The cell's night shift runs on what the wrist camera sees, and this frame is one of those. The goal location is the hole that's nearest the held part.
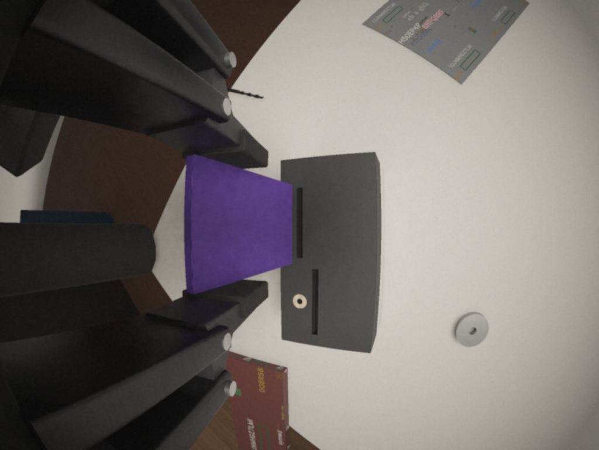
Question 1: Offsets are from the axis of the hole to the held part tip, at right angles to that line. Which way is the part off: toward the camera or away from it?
Toward the camera, 2 mm.
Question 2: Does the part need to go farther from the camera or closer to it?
Farther from the camera, by 2 mm.
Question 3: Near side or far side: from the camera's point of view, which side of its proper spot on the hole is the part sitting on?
Near side
